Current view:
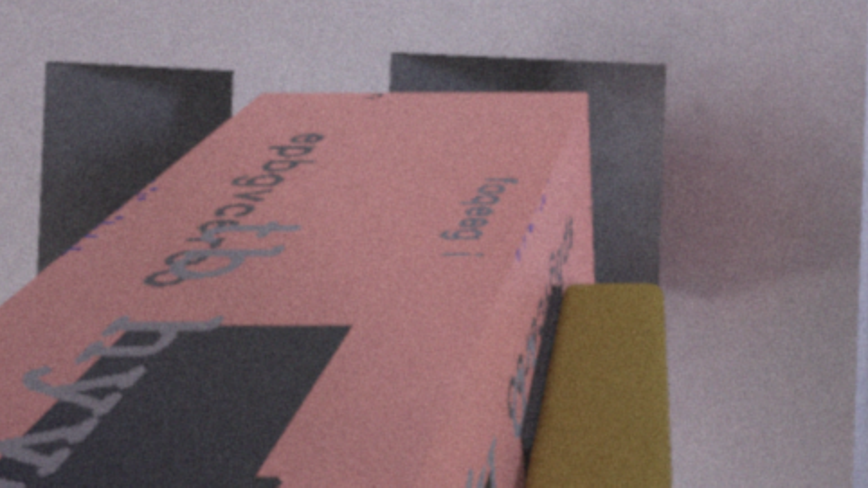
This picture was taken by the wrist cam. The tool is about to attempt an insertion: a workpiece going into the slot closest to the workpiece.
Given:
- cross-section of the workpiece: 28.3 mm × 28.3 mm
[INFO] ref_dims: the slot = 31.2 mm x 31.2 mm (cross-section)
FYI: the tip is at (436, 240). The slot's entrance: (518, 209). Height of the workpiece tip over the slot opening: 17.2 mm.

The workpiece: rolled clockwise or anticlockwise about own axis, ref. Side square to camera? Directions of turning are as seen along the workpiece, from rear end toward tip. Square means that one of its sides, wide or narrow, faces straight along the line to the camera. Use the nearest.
Anticlockwise
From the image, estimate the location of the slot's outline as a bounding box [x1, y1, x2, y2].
[379, 51, 666, 376]
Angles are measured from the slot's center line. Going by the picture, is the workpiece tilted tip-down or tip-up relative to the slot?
tip-up
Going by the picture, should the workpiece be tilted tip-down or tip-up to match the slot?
tip-down
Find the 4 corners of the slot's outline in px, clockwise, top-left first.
(390, 51), (666, 64), (655, 376), (379, 345)
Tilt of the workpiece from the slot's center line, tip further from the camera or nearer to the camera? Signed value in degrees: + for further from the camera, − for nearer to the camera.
10.2
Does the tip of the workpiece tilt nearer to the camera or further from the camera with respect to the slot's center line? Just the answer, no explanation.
Further
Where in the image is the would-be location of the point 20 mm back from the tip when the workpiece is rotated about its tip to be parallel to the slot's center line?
(300, 281)
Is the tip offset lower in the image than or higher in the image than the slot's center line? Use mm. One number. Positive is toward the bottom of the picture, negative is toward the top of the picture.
0.6
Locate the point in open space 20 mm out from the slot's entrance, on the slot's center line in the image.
(416, 239)
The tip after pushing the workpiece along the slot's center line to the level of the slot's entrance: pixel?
(521, 214)
